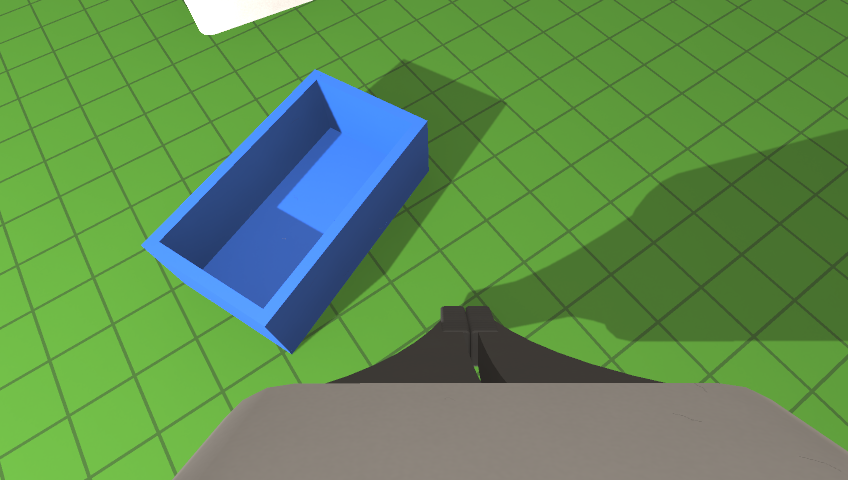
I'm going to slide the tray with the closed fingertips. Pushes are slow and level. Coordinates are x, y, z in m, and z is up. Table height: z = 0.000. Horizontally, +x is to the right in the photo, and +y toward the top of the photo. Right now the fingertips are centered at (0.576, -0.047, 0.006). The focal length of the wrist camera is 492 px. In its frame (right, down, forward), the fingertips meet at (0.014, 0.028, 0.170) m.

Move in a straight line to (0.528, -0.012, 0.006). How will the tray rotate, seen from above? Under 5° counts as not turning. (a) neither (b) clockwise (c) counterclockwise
a

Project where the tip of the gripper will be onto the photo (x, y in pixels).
(336, 233)

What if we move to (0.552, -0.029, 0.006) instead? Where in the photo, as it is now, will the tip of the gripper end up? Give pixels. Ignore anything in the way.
(398, 273)

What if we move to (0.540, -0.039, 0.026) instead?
(356, 278)
